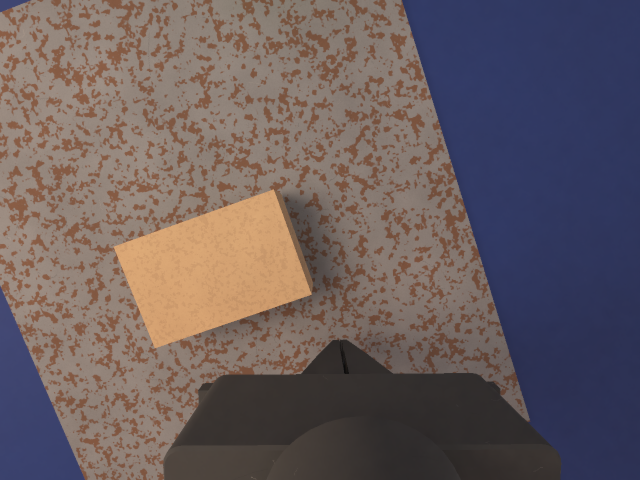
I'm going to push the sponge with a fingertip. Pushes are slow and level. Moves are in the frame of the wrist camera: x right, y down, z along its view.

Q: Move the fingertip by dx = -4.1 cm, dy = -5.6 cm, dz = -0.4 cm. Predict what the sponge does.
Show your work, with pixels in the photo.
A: The push goes from (339, 345) to (273, 258).
In the photo, it goes mostly up.
The center of mass is at (221, 266).
The push's line passes right of the center of mass.
Pushing up, right of the center of mass, turns it counterclockwise.
Answer: It slides, and turns counterclockwise by about 25° (seen from above).

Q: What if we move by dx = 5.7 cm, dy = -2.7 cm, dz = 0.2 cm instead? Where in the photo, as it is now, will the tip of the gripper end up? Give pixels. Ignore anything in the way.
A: (427, 302)

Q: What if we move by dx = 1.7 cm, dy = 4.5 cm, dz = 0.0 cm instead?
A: (367, 416)

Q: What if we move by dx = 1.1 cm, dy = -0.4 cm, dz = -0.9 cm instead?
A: (360, 345)
